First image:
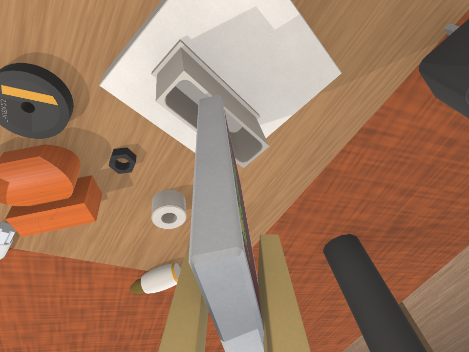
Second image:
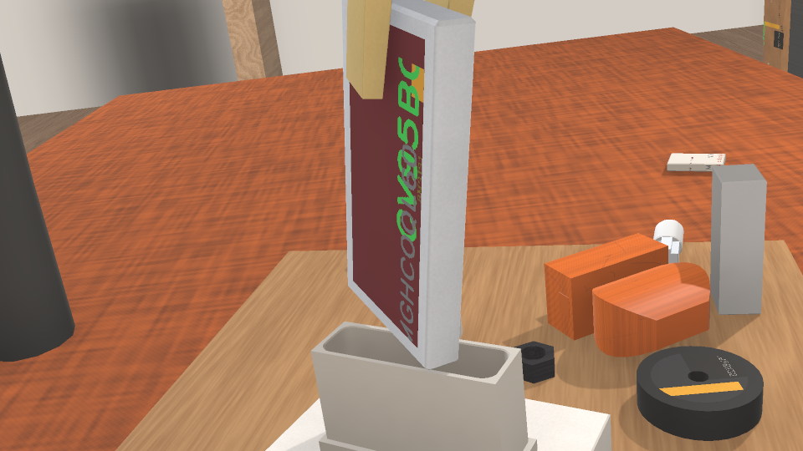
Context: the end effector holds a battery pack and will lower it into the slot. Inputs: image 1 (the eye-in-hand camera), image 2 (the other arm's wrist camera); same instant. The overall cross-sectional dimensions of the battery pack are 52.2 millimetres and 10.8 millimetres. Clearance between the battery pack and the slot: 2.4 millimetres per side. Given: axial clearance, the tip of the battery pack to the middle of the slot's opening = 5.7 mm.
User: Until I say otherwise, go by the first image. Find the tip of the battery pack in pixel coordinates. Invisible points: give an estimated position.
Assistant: (221, 146)
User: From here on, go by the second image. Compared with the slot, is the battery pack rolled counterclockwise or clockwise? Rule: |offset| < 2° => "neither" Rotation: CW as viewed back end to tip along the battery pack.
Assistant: clockwise
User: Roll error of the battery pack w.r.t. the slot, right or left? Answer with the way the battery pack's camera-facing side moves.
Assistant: left
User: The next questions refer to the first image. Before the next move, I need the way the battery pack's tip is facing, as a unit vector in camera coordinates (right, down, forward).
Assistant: [-0.08, -0.53, 0.84]
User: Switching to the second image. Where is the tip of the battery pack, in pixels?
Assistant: (399, 321)
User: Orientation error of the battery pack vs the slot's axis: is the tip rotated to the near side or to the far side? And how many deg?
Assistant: 6° to the far side
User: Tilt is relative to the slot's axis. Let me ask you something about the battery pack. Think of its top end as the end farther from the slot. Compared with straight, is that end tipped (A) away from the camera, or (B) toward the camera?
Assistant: B
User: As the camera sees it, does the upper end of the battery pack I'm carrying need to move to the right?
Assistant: No
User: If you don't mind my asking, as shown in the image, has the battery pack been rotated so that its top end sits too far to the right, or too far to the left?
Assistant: Its top end sits 7° too far to the right.
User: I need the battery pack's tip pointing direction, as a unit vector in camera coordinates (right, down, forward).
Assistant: [-0.01, 0.89, 0.45]
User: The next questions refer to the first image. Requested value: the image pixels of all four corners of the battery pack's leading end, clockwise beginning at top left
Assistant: (200, 100), (219, 96), (239, 184), (223, 187)
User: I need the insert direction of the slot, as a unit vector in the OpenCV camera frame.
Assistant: [-0.18, -0.63, 0.75]
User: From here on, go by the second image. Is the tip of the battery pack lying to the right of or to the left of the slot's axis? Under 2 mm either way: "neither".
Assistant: left
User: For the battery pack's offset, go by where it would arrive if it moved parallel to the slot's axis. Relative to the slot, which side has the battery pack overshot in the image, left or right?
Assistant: Left
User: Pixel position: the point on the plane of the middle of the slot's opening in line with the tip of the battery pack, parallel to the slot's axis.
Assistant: (401, 338)
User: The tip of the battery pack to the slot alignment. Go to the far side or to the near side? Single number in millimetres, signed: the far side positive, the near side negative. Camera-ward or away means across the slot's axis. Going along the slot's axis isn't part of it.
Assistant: -7.9
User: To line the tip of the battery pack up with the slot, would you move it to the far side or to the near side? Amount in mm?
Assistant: 7.9 mm to the near side
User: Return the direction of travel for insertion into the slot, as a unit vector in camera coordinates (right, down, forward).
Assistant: [0.12, 0.93, 0.36]
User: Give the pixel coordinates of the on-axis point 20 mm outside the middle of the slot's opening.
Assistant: (404, 289)
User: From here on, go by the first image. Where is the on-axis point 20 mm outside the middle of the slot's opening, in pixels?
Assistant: (223, 148)
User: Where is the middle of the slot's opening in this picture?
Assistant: (217, 125)
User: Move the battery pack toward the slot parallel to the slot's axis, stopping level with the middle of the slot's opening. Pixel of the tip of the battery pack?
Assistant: (219, 140)
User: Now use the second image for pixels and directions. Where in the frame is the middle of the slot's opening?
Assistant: (412, 349)
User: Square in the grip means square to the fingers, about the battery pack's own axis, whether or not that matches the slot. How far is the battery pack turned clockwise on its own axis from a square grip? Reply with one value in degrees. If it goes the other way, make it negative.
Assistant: -11
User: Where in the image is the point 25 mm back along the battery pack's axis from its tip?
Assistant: (399, 249)
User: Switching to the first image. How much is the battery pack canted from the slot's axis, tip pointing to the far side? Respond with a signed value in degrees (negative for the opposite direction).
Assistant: 9
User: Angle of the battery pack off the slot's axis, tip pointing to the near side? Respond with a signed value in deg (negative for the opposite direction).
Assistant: -9
